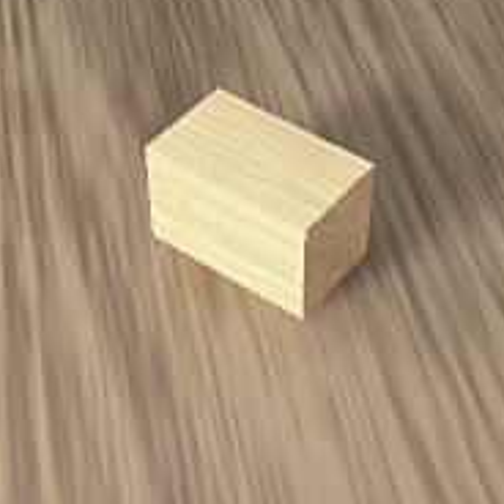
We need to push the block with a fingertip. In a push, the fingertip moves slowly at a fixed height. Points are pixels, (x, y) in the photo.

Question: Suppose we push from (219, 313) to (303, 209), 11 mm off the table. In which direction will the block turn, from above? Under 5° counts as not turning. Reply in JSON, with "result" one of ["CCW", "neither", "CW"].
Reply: {"result": "CCW"}

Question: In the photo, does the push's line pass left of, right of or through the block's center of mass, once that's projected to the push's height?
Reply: Right of it

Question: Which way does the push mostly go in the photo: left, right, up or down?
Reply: up
